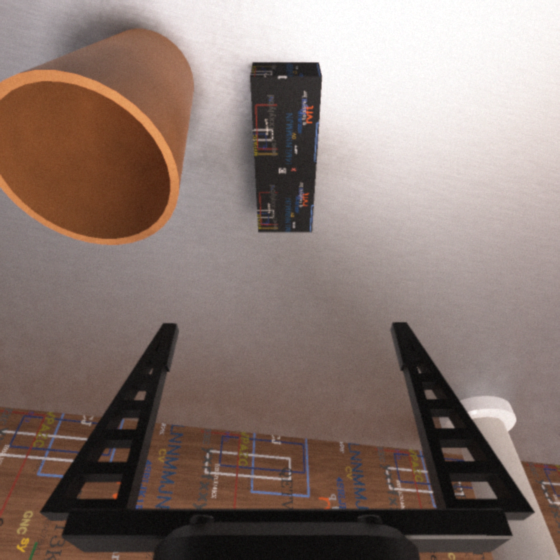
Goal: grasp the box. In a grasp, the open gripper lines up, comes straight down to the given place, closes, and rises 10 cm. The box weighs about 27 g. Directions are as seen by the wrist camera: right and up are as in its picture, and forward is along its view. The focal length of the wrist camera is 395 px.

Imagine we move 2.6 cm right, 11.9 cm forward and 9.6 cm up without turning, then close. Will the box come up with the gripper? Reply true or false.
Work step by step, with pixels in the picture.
Open fingertips: (265, 157) and (379, 156)
Their height above the table: 1.5 cm
Way in: a finger hits the box at (263, 168).
Answer: false

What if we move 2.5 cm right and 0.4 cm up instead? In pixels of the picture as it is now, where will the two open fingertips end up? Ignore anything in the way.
(249, 315) and (462, 314)

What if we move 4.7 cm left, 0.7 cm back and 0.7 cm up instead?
(29, 309) and (253, 307)

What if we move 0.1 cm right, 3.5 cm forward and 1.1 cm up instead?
(200, 293) and (370, 292)

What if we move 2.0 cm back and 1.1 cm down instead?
(161, 372) and (409, 371)
